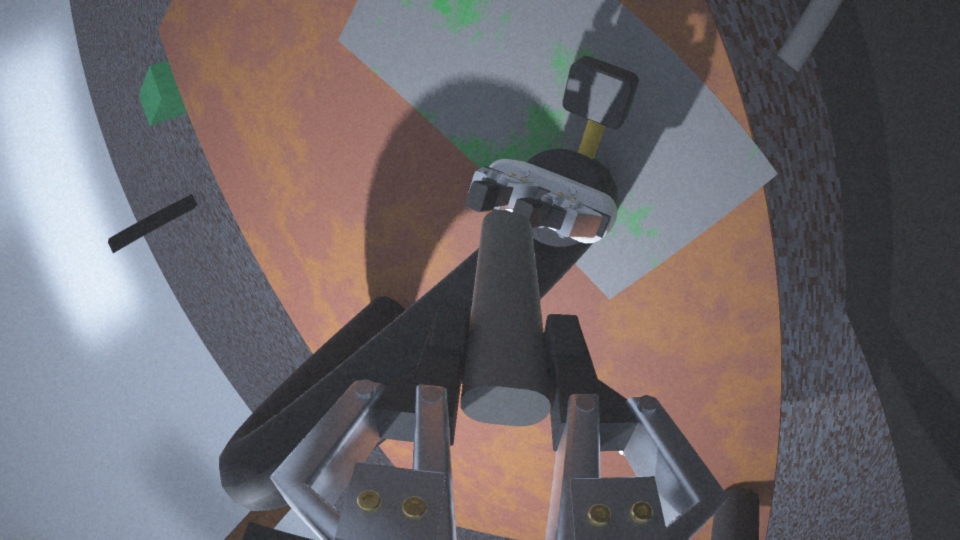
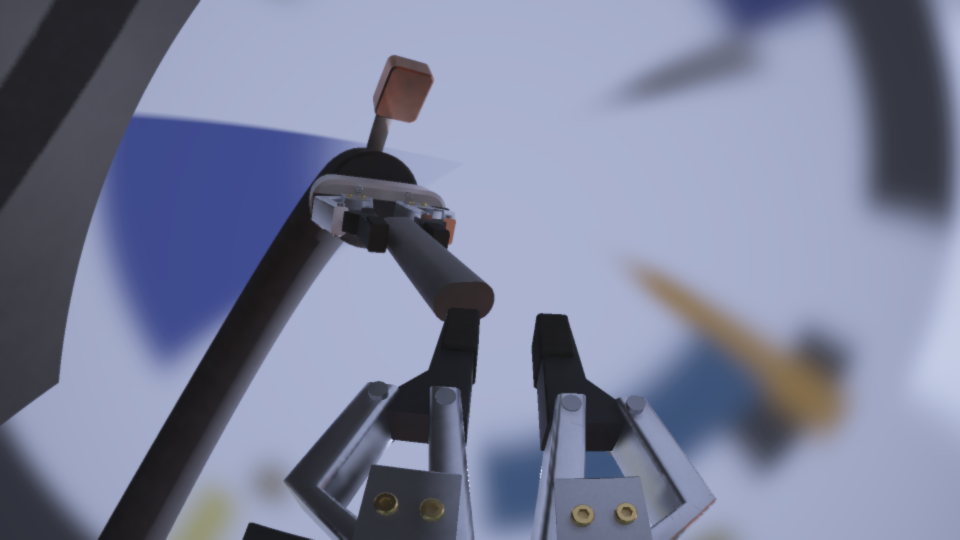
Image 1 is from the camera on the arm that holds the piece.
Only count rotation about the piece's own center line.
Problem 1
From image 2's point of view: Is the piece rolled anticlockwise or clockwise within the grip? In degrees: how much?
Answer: Anticlockwise, 5°
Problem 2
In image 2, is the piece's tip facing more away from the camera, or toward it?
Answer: Toward
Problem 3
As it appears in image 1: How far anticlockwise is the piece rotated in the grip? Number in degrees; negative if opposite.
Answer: -5
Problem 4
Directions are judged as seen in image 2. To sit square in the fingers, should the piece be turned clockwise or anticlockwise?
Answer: Clockwise
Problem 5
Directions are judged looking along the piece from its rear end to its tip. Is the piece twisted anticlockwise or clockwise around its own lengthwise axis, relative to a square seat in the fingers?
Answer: Clockwise
